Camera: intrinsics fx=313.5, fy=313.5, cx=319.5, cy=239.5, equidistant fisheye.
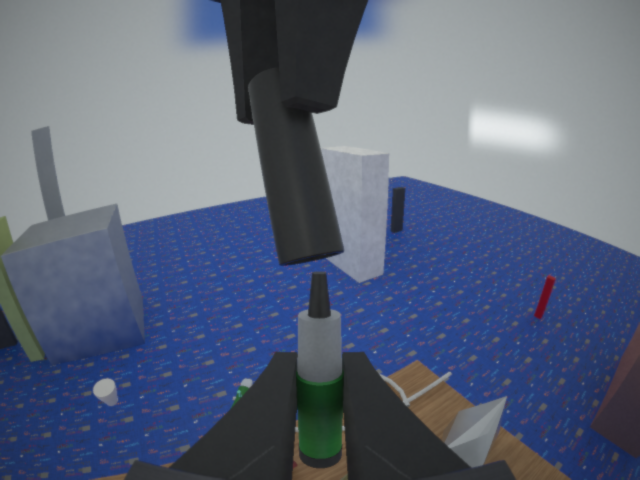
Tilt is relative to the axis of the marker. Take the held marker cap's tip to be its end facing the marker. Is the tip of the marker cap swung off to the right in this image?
Yes.
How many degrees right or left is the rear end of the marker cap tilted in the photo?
12° left.
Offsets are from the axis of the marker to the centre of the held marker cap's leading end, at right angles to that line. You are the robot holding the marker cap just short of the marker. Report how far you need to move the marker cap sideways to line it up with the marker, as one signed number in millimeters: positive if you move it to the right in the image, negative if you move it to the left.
+2 mm
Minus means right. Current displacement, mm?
2 mm
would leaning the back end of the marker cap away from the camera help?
no
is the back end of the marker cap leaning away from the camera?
yes
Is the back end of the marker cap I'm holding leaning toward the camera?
No.
